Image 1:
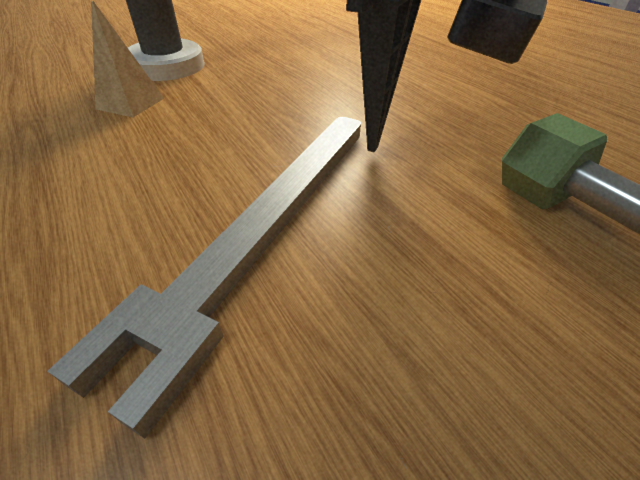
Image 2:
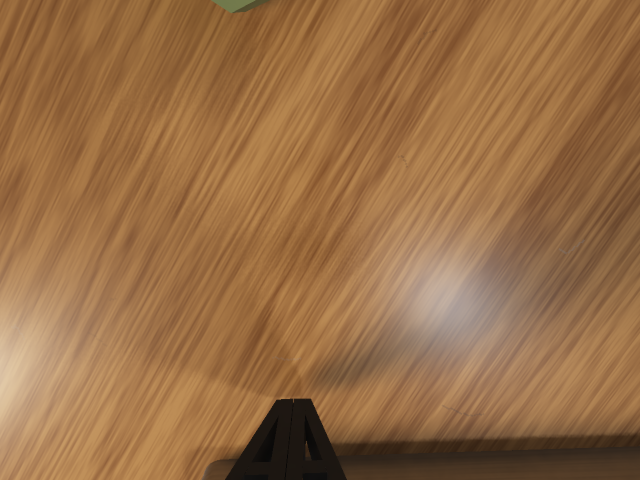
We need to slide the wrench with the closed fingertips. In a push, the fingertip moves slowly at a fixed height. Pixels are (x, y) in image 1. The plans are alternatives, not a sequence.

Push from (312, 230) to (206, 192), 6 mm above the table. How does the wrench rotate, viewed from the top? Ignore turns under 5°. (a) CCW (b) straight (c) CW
a

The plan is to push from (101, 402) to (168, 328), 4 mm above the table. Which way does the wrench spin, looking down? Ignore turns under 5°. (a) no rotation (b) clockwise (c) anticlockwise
a

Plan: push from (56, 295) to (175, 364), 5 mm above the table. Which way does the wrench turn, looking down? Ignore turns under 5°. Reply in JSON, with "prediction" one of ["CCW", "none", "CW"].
{"prediction": "CCW"}

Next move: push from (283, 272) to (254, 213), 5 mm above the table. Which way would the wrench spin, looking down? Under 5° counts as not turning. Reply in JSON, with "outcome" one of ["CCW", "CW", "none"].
{"outcome": "none"}

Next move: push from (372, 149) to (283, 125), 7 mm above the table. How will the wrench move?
It slides, and turns counterclockwise by about 20° (seen from above).

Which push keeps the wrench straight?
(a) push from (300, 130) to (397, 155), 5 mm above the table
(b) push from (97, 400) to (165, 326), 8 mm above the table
(b)

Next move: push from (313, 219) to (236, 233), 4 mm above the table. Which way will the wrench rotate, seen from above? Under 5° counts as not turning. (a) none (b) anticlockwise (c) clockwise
a

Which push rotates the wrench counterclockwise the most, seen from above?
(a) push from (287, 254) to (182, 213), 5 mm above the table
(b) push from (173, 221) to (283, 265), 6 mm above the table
(b)
